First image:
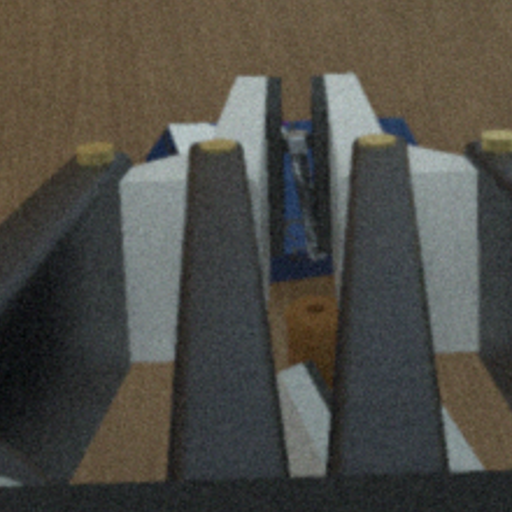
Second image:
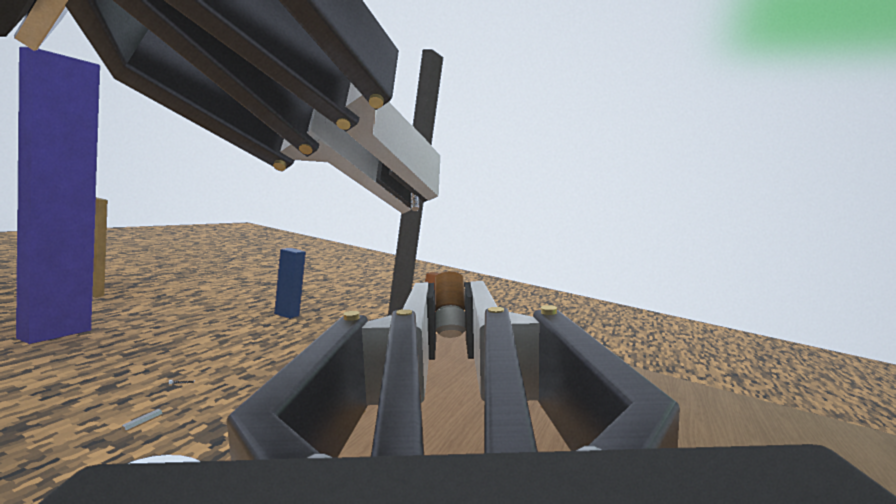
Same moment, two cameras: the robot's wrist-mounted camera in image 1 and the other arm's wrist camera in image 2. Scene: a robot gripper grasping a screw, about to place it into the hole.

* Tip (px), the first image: (317, 255)
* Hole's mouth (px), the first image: (315, 309)
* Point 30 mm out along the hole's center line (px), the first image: (311, 161)
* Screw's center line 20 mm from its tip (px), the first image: (295, 140)
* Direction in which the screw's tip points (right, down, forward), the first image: [0.18, 0.97, 0.15]
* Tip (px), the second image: (415, 208)
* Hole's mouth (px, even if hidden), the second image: (449, 277)
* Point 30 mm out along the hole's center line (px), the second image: (447, 215)
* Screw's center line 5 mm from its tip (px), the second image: (414, 199)
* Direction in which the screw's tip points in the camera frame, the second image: [0.08, 0.77, -0.64]
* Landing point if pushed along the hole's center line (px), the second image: (414, 257)
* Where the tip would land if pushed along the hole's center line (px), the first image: (320, 373)

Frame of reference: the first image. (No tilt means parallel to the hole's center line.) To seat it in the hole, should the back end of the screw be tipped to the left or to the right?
right

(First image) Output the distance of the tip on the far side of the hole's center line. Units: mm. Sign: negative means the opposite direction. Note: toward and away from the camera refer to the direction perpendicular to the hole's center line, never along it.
-21.5

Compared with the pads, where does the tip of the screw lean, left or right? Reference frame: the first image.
Right

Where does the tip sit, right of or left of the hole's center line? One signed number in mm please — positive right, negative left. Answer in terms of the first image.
0.6

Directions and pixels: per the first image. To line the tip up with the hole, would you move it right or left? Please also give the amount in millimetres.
Left, 0.6 mm

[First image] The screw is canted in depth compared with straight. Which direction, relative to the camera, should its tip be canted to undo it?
Away from the camera

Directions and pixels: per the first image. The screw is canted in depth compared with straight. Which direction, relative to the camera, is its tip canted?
Toward the camera

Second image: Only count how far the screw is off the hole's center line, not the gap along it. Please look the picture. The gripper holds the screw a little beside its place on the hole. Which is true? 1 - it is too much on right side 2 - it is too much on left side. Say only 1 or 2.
2

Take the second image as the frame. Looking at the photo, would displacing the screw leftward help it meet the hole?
No

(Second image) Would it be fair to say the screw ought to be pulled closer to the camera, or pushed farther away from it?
pushed

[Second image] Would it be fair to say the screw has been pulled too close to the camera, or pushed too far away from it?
pulled
